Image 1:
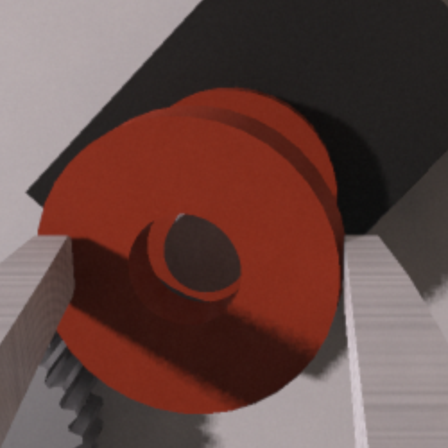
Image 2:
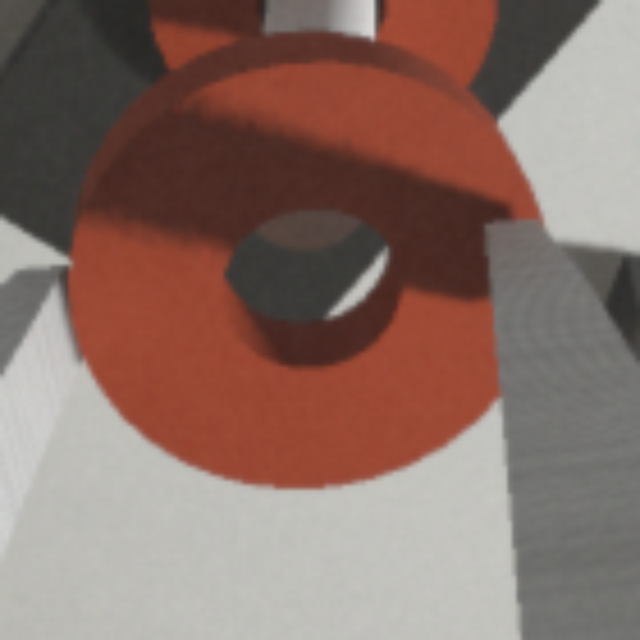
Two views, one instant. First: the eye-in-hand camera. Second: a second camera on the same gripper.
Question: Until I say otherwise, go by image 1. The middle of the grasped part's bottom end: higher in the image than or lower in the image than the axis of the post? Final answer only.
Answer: higher
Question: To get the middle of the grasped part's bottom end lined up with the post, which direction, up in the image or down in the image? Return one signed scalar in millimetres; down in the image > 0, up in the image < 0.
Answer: 1.8
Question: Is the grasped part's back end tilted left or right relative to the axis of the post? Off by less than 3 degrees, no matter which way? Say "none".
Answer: left
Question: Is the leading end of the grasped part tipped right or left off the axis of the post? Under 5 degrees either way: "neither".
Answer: right
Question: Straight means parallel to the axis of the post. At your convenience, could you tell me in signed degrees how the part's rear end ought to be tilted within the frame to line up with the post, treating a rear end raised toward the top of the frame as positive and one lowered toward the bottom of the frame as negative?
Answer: +5°
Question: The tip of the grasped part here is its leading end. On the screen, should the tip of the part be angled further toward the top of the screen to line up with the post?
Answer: No
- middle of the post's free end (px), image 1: [206, 250]
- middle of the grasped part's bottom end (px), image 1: [200, 249]
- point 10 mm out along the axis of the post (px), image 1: [199, 267]
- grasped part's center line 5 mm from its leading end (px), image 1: [191, 261]
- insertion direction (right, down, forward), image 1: [0.00, -0.12, 0.99]
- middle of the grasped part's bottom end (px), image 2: [303, 247]
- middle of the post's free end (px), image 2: [302, 193]
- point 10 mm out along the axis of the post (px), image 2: [297, 249]
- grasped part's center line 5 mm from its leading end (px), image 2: [308, 272]
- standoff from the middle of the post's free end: 6.9 mm
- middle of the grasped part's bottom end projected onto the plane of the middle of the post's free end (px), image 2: [306, 208]
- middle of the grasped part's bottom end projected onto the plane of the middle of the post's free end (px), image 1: [205, 239]
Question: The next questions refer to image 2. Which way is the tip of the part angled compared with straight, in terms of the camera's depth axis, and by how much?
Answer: Away from the camera, 7°
